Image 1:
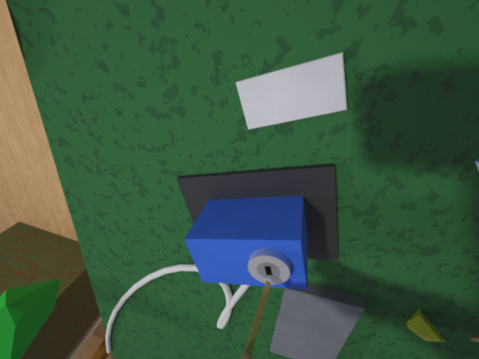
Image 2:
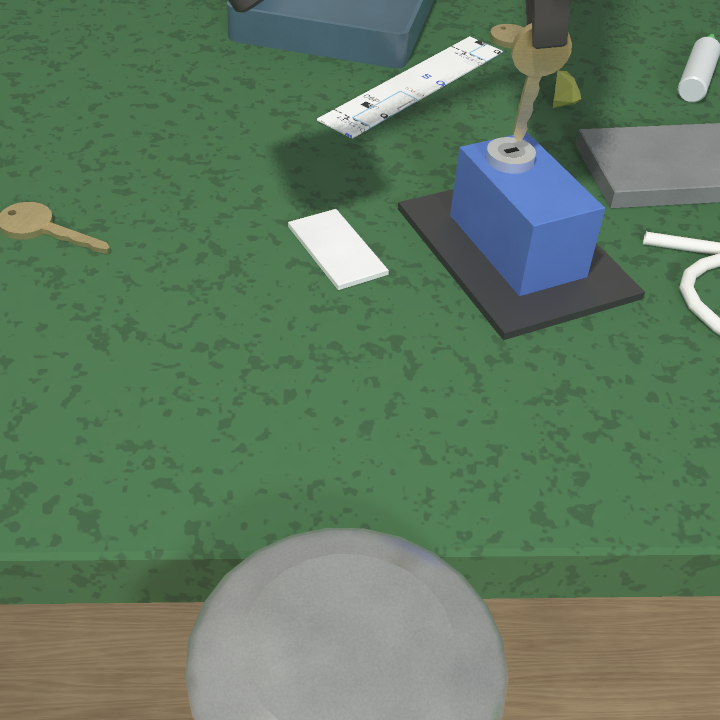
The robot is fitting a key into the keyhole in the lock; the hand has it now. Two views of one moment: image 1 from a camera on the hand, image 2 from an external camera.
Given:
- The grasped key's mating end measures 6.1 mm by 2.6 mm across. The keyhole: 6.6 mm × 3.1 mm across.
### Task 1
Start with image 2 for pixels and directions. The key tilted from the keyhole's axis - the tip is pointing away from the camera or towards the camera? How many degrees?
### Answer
Away, 5 degrees
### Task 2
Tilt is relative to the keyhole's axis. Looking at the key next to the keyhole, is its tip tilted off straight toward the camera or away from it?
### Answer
Its tip is tilted off away from the camera.
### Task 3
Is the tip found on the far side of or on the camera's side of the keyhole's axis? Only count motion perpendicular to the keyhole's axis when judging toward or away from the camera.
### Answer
Far side
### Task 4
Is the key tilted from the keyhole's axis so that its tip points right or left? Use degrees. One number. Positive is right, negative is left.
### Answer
-3
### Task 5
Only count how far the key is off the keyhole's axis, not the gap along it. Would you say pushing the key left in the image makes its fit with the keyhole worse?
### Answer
No
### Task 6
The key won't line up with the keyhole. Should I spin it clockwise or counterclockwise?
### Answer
Spin it 21° counterclockwise.
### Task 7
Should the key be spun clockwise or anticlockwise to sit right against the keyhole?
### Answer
anticlockwise
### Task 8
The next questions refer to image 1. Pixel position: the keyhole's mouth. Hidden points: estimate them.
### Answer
(268, 270)
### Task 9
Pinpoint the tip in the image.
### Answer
(268, 282)
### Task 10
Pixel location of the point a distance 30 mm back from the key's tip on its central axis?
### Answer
(249, 347)
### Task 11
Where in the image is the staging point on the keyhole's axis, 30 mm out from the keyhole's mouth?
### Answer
(257, 331)
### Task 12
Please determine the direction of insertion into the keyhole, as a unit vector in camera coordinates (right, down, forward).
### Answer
[0.24, -0.50, 0.83]
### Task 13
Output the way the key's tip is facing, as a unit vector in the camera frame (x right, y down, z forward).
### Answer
[0.34, -0.50, 0.80]
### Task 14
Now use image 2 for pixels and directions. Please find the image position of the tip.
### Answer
(518, 139)
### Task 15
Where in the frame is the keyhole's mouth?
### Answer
(511, 150)
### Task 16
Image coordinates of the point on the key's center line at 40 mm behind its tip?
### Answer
(538, 60)
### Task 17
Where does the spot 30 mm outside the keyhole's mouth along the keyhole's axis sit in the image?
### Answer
(522, 89)
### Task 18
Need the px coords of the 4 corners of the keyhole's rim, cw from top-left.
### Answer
(503, 150), (516, 147), (519, 150), (506, 153)
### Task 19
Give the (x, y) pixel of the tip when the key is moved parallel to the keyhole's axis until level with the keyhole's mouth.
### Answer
(516, 148)
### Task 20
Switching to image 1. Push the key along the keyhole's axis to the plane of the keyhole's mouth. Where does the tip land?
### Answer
(269, 274)
